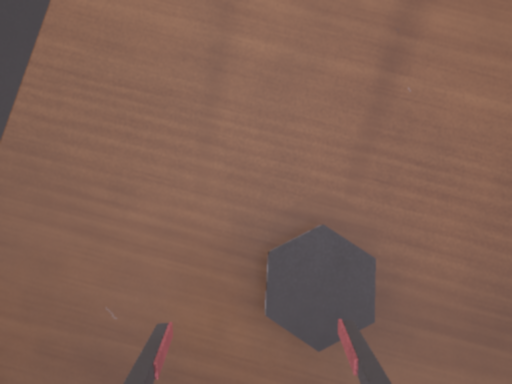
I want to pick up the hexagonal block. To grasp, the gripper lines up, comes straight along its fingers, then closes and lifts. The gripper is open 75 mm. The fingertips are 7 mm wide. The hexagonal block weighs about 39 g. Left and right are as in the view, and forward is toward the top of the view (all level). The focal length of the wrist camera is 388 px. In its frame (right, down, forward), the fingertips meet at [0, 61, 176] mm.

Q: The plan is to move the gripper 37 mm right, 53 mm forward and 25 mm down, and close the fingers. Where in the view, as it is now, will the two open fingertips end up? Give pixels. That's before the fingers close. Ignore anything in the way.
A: [254, 214] and [393, 212]

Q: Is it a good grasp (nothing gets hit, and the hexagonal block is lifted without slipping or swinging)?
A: No.
